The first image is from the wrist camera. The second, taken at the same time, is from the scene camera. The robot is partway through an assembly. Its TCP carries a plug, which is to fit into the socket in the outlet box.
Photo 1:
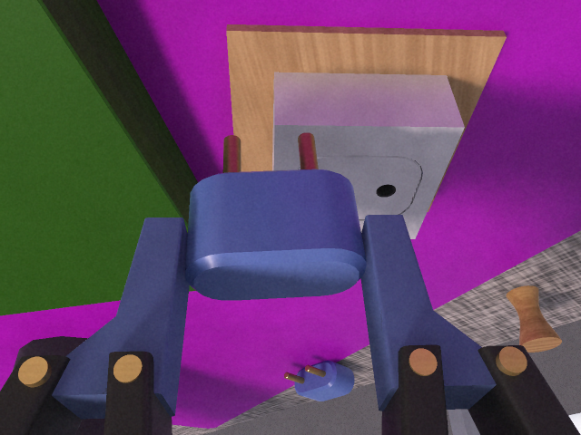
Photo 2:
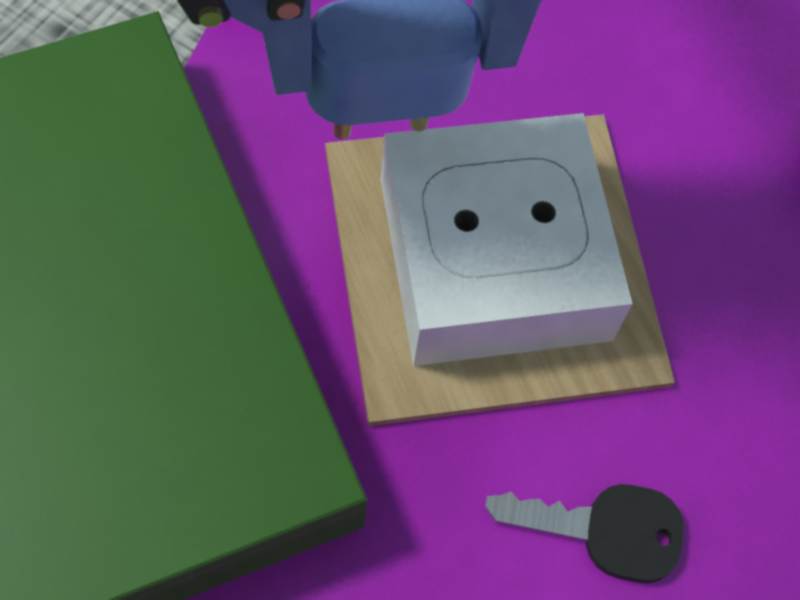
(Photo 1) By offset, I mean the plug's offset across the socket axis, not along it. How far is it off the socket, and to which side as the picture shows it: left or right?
22.9 mm to the left
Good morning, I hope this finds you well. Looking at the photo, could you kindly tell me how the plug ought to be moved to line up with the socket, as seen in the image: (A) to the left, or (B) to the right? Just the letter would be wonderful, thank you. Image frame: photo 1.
B
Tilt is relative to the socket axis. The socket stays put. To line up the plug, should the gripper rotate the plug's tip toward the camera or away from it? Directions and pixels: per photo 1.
Rotate the tip 2° away from the camera.
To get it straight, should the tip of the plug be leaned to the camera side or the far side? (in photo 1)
Lean it 2° to the far side.
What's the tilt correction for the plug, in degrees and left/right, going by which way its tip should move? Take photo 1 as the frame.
2° right
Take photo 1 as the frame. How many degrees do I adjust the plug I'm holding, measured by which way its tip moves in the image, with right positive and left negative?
2°
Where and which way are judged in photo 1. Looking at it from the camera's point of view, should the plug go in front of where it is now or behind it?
behind
